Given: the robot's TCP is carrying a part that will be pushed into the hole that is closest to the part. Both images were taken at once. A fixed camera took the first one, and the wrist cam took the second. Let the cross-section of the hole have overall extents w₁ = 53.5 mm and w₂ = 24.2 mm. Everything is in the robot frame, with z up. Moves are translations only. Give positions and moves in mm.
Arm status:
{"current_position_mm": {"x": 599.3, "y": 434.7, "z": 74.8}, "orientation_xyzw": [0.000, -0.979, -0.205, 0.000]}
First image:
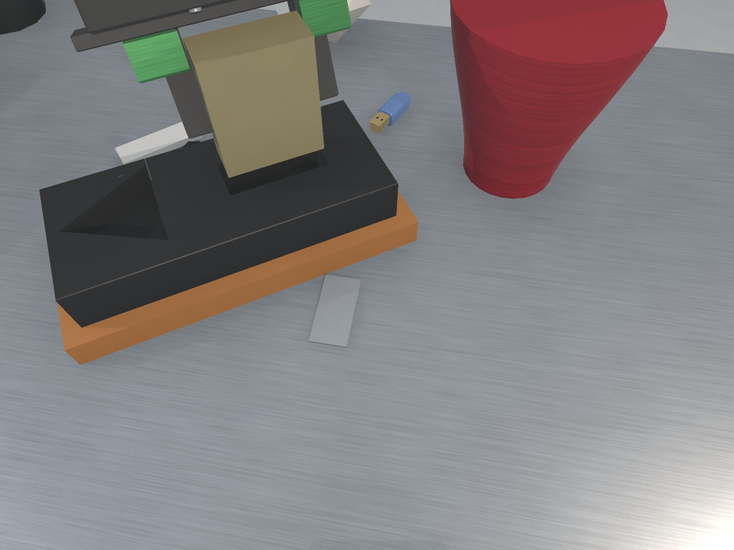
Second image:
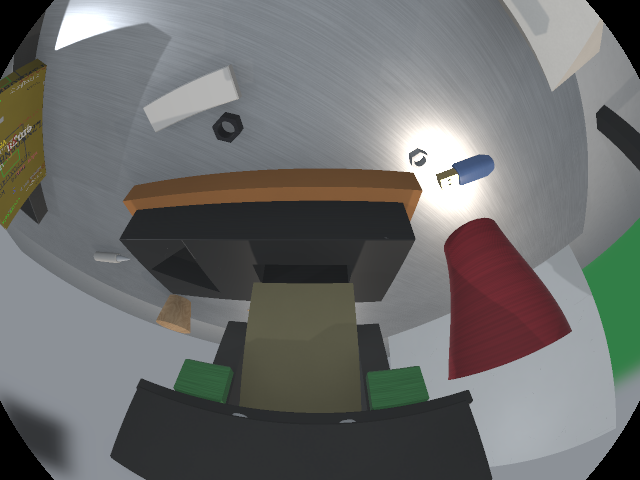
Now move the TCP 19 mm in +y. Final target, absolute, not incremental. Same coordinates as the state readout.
{"x": 599.3, "y": 453.7, "z": 74.8}
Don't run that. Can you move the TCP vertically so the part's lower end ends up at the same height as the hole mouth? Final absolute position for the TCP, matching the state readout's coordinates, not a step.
{"x": 599.3, "y": 434.7, "z": 64.7}
